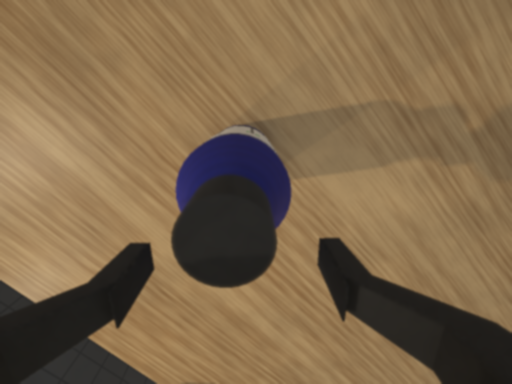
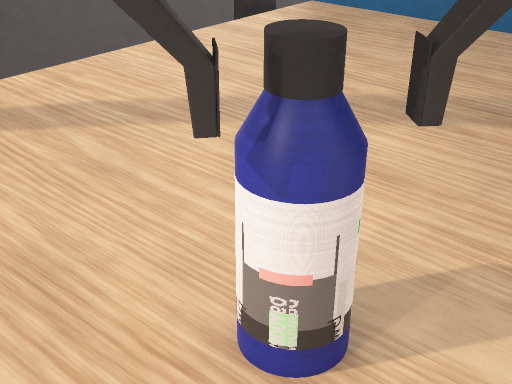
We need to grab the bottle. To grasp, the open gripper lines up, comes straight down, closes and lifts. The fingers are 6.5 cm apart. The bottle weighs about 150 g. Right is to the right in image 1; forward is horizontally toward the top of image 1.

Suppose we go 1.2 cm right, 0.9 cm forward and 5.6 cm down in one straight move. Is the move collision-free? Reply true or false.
false
